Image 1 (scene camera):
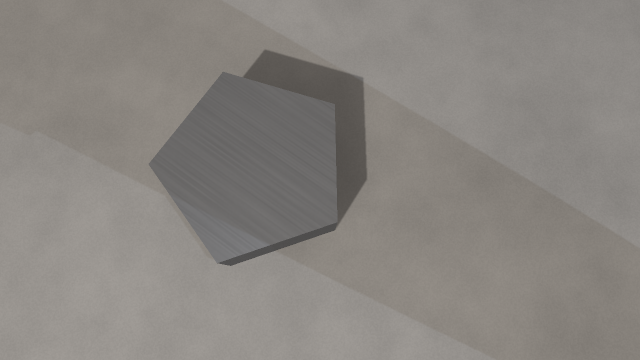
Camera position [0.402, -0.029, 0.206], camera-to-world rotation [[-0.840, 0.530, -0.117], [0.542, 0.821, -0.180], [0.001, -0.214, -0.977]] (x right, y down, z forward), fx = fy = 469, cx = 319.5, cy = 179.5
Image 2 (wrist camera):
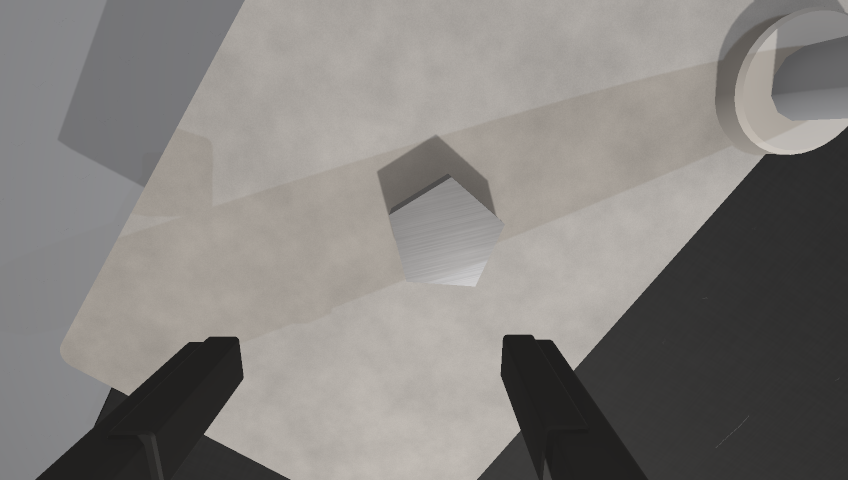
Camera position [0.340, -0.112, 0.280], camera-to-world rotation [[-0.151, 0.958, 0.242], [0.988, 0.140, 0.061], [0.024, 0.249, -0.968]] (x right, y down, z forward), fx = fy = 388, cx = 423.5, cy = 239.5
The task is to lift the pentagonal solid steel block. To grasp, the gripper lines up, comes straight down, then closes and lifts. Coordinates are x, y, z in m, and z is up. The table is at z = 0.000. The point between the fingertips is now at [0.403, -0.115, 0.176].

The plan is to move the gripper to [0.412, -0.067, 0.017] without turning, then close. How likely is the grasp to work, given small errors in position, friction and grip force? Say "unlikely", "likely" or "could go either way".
unlikely

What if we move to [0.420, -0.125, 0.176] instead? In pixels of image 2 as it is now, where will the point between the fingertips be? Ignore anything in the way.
[336, 401]

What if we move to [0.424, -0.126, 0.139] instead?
[350, 348]

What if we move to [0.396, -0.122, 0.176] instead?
[355, 333]

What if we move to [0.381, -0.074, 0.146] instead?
[502, 271]

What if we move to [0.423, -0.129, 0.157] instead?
[334, 370]

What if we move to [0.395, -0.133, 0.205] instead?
[284, 386]
